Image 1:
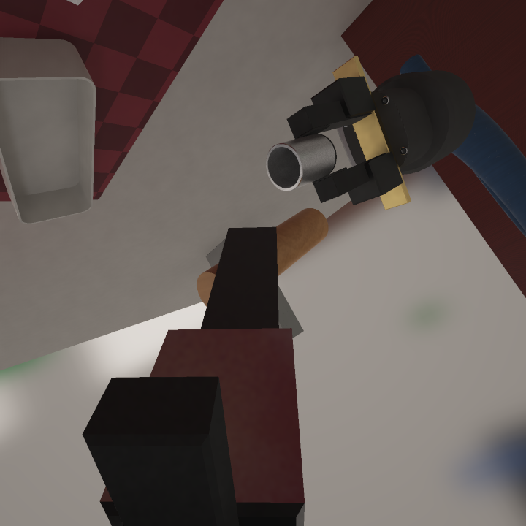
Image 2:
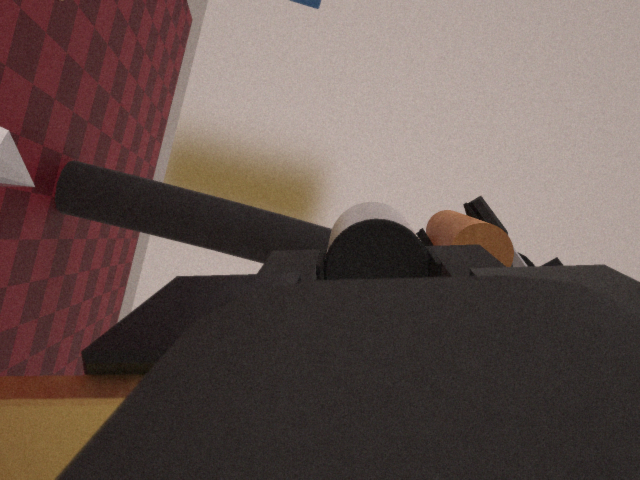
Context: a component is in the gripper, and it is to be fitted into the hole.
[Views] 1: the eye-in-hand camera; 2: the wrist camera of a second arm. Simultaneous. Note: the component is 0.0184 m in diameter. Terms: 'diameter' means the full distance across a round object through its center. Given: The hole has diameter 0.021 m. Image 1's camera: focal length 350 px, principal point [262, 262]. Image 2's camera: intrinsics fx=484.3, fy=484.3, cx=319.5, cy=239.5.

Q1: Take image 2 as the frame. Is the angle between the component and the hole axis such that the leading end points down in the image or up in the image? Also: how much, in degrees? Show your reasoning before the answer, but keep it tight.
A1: Leading end at [481, 253]
50 mm back along its center line: [455, 236]
If it were straight, that would be at [448, 224]
The difference has a component of 11.2 px down in the image
At about 2.48 px/mm, that's 11.2 / 2.48 = 4.5 mm
Its back end leans asin(4.5 / 50) = 5° that way, so its leading end points up in the image
Answer: 5° up

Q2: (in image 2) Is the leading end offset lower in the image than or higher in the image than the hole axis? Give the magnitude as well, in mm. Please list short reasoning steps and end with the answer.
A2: Leading end at [481, 253], hole at [371, 243]
Gap along the axis ≈ 2.3 mm
Pushed straight in, it lands at [483, 255]
Its miss has a component of 11.3 px down in the image
Scale that way ≈ 3.35 px/mm
Offset = 11.3 / 3.35 = 3.4 mm
Answer: 3.4 mm lower

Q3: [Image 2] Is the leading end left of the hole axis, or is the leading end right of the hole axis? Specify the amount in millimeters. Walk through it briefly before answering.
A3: Leading end at [481, 253], hole at [371, 243]
Gap along the axis ≈ 2.3 mm
Pushed straight in, it lands at [483, 255]
Its miss has a component of 113.1 px right
Scale that way ≈ 3.47 px/mm
Offset = 113.1 / 3.47 = 32.6 mm
Answer: 32.6 mm right
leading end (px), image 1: [312, 225]
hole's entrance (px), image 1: [283, 168]
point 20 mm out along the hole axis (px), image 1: [257, 176]
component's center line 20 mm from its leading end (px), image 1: [291, 239]
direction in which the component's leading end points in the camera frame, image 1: [0.57, -0.42, 0.71]
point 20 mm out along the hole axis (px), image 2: [368, 230]
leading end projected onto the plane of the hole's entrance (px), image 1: [314, 223]

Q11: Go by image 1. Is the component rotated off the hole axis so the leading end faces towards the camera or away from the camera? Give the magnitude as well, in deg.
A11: 5° away

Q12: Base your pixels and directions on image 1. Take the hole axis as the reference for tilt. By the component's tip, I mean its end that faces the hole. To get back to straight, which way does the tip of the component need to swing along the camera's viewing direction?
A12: Toward the camera
